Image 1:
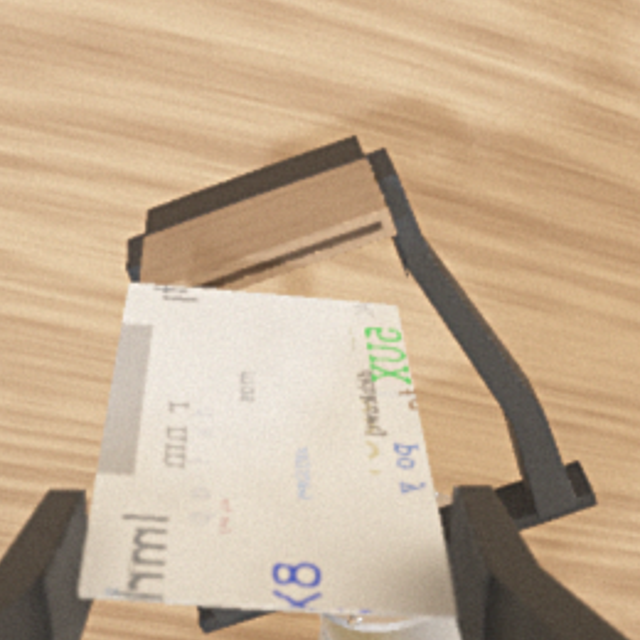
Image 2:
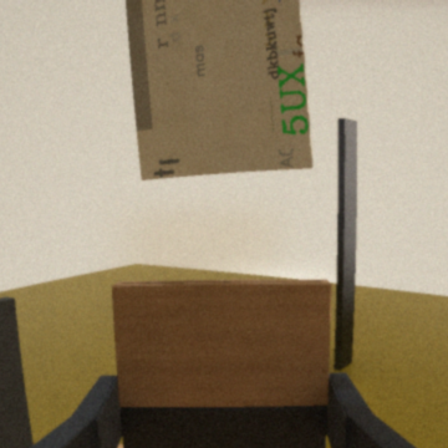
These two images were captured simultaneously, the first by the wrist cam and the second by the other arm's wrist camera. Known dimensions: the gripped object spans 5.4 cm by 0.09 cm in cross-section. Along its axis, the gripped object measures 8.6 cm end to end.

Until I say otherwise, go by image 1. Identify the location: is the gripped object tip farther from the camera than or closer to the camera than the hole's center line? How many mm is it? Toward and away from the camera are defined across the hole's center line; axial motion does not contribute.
7 mm closer
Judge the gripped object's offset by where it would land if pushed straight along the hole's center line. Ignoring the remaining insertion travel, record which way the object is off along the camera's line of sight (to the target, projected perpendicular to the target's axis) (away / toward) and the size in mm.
Toward, 7 mm
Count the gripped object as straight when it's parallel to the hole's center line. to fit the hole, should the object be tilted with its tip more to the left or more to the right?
left
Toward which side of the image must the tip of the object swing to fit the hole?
Left
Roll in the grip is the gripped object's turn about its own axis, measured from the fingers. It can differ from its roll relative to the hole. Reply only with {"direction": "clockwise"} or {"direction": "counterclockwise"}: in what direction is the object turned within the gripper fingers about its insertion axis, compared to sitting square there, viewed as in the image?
{"direction": "clockwise"}
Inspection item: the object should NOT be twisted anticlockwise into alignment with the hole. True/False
False
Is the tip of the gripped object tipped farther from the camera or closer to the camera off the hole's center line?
closer
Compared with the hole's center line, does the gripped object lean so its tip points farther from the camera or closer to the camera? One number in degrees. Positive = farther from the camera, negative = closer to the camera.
-5
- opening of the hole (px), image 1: x=266, y=265
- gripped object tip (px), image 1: x=263, y=295
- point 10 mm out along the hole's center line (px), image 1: x=269, y=284
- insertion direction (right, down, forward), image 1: [-0.12, -0.52, 0.84]
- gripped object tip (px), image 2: x=221, y=173
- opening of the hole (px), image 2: x=221, y=281
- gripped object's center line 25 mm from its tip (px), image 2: x=213, y=86
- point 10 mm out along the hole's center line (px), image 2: x=220, y=245
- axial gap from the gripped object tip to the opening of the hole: 30 mm
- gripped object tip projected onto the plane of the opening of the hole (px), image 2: x=222, y=277
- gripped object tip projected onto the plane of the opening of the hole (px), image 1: x=256, y=238
